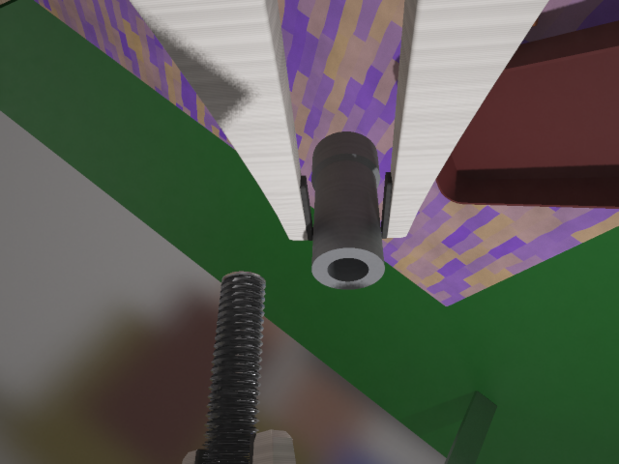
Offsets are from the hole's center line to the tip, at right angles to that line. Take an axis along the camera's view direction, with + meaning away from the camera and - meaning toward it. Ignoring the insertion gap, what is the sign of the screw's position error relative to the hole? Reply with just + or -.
-
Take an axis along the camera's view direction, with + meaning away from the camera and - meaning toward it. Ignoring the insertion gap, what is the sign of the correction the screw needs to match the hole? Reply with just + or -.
+
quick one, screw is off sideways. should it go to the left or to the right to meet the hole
to the right
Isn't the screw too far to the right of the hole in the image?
No
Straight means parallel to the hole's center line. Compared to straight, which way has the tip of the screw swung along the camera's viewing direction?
Toward the camera
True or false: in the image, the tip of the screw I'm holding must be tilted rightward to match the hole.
True
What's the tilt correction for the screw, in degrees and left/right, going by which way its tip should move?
3° right
